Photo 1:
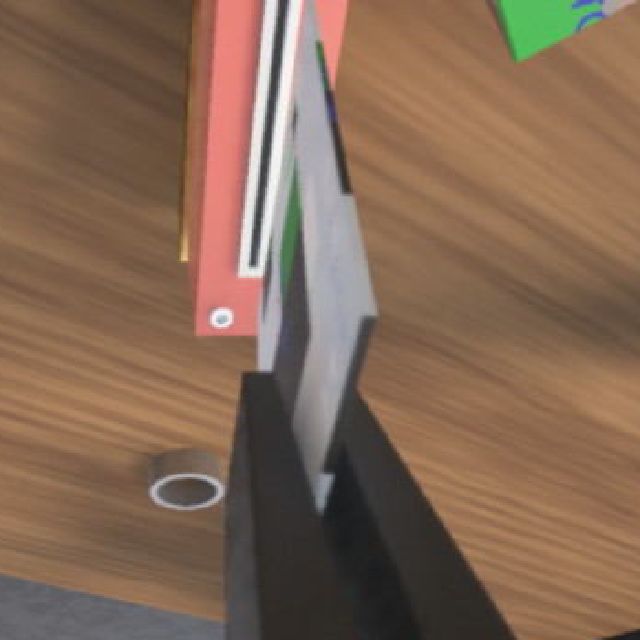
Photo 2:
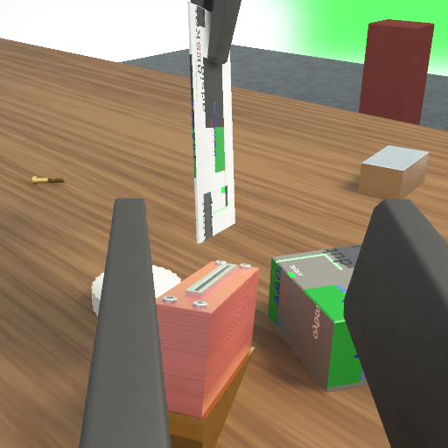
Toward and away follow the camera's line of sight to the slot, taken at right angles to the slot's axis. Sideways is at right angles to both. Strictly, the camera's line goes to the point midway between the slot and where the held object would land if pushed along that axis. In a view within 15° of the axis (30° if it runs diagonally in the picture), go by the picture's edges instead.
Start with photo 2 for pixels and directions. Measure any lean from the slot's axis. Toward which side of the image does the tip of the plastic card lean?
Right
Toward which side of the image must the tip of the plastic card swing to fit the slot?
Left
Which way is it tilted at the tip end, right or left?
right
